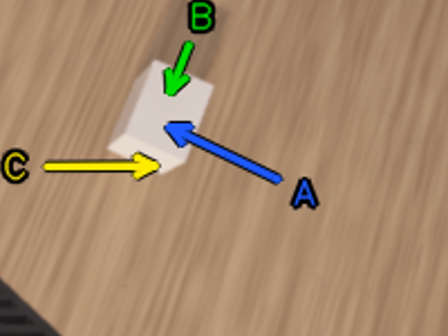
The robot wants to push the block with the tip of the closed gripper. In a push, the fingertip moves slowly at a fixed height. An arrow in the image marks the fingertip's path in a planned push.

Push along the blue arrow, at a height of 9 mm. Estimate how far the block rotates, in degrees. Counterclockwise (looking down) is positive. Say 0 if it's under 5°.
0
